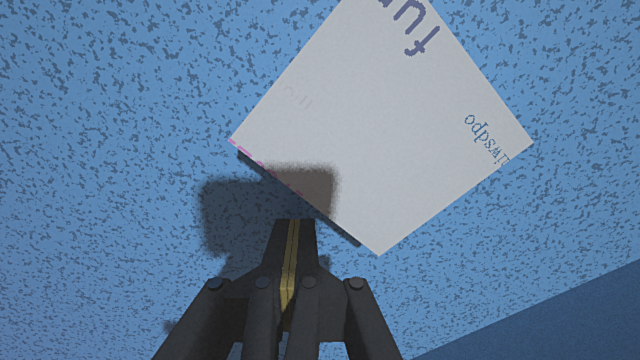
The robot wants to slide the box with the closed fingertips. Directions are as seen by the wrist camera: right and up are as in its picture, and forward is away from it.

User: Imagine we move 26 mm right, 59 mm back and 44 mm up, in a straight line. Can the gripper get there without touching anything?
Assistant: No.

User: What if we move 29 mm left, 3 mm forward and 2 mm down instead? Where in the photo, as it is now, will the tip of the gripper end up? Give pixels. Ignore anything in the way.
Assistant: (236, 241)

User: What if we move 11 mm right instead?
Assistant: (318, 238)
